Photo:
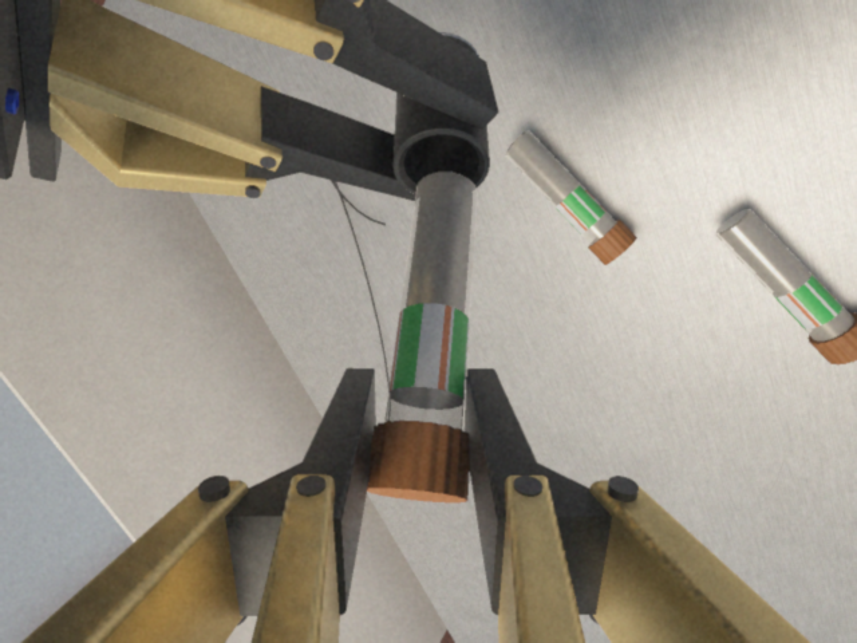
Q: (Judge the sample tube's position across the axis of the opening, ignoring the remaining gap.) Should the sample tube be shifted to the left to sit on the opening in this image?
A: Yes

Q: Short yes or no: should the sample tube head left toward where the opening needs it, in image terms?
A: Yes

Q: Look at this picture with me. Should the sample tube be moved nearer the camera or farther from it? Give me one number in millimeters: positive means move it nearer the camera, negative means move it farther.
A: +8.4 mm

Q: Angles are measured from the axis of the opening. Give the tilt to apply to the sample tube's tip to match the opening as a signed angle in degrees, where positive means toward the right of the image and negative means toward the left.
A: -6°

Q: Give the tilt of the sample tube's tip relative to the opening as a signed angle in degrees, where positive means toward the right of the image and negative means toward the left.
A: +6°
